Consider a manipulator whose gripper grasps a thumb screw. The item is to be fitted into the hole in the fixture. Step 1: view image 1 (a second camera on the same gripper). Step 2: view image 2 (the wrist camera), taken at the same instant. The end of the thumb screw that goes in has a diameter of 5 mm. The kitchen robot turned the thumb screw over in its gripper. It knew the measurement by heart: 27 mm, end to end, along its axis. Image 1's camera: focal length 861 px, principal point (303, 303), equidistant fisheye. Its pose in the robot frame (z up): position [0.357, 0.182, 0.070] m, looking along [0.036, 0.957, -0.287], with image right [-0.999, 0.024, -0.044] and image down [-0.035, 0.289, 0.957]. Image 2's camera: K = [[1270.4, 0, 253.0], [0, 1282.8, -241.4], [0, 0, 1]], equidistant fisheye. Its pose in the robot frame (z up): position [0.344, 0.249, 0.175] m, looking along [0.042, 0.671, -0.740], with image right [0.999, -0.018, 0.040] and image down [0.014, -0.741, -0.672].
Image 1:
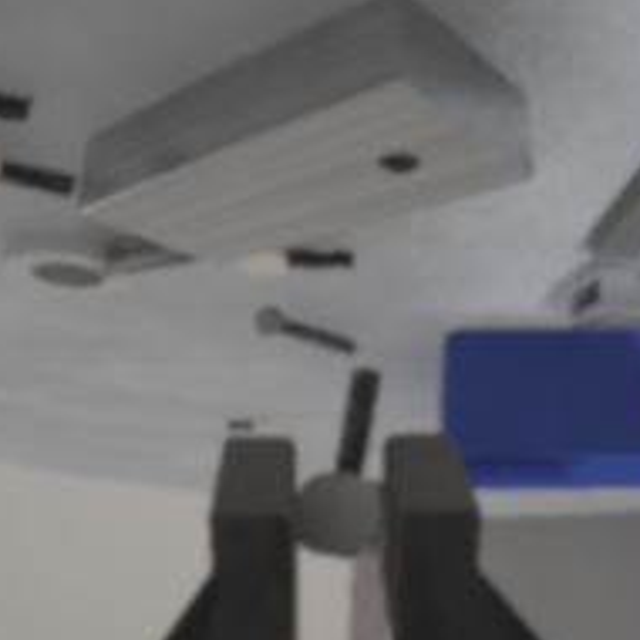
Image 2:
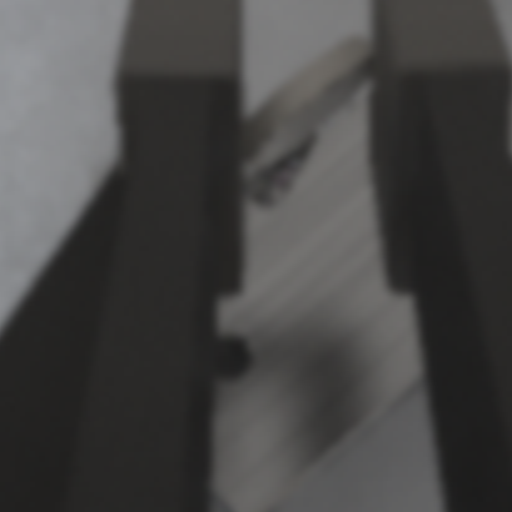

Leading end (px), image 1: (367, 370)
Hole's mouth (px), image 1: (399, 164)
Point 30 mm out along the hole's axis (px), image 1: (397, 368)
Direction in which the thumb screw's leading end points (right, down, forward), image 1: [0.19, -0.94, 0.27]
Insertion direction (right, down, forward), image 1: [0.04, -0.96, 0.29]
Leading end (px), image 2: (265, 189)
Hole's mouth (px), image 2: (228, 356)
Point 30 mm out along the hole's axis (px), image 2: (235, 281)
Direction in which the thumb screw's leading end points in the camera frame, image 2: [-0.19, 0.67, 0.72]
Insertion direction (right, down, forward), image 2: [-0.04, 0.67, 0.74]
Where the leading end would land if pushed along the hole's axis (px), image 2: (255, 271)
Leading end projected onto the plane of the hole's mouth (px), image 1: (371, 195)
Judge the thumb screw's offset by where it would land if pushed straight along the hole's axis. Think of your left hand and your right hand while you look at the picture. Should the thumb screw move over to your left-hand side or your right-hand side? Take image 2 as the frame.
It should move over to the left-hand side.
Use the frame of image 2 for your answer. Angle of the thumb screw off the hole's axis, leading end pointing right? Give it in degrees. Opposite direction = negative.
-8.4
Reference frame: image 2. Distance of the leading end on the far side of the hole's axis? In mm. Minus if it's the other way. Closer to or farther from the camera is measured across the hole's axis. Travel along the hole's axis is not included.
+12.0
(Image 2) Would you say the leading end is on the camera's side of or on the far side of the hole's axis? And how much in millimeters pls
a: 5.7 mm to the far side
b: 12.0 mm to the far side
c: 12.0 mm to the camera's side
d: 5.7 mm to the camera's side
b
